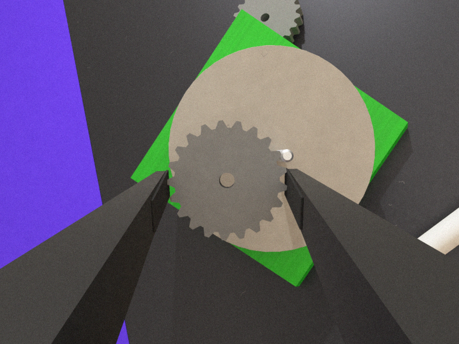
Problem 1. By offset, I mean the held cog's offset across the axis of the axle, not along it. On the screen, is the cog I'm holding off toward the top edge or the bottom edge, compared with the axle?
bottom
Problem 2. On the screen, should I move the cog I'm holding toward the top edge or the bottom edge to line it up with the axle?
top
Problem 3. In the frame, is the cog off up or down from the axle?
down
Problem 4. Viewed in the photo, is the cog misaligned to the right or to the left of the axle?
Left
